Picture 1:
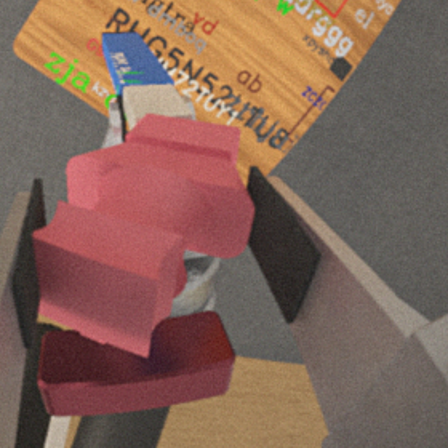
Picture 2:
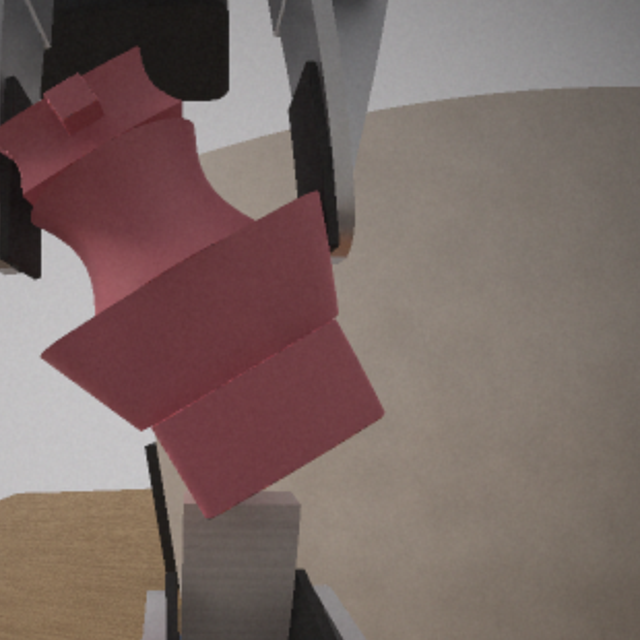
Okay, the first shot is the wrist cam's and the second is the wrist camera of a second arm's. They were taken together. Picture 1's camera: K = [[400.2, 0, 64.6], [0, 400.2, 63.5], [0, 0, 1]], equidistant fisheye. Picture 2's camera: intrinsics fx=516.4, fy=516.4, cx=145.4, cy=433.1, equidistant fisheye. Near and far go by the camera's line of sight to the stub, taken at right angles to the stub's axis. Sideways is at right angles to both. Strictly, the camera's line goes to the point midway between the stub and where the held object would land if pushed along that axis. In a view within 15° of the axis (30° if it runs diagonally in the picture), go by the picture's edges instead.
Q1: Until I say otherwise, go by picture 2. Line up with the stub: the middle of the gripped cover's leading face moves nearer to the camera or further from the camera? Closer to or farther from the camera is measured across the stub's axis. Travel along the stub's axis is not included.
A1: further
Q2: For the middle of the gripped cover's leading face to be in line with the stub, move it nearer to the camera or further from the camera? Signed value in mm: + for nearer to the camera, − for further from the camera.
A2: -3
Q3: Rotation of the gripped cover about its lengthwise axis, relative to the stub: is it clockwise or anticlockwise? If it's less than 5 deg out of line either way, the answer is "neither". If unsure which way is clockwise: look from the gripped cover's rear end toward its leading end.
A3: neither
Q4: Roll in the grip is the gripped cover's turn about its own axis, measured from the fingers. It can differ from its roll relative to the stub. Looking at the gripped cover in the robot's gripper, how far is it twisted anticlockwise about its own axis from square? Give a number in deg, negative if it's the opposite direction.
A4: 0
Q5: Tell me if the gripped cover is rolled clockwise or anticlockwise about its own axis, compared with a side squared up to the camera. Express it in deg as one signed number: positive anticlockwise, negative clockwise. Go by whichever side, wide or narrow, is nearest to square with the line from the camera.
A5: +4
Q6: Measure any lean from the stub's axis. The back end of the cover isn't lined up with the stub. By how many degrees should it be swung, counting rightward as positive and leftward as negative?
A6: +31°
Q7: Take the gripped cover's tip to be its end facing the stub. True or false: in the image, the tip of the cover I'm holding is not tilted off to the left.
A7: True
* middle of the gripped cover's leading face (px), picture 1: x=189, y=149
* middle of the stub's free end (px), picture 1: x=164, y=128
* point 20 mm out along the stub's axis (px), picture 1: x=180, y=162
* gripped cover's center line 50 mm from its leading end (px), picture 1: x=113, y=264
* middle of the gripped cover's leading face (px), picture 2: x=286, y=455
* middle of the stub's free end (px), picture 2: x=240, y=497
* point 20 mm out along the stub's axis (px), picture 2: x=243, y=367
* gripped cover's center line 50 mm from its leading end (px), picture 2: x=110, y=168
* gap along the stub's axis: 7 mm
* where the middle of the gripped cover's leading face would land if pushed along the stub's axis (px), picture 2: x=284, y=503
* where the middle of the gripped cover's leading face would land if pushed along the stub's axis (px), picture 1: x=183, y=137
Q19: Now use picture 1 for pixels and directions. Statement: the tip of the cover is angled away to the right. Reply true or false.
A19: true
